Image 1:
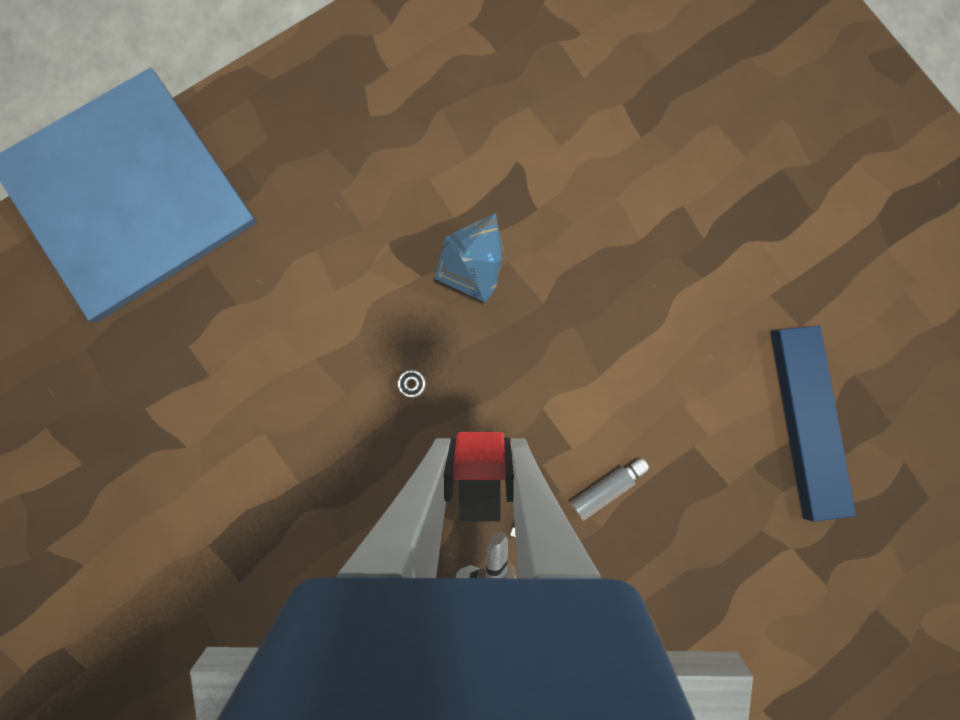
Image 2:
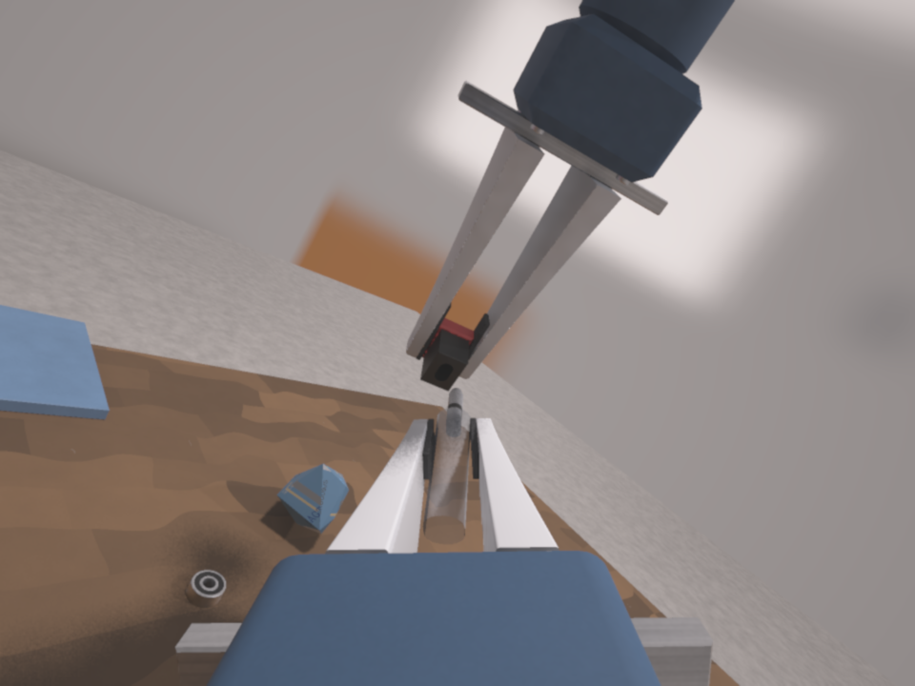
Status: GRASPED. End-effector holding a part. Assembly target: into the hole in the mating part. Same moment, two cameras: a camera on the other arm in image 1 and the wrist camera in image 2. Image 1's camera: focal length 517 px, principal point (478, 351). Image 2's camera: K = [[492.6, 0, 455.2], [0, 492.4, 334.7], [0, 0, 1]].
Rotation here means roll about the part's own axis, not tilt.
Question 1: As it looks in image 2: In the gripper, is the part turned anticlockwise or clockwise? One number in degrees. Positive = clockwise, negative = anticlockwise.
-0.1
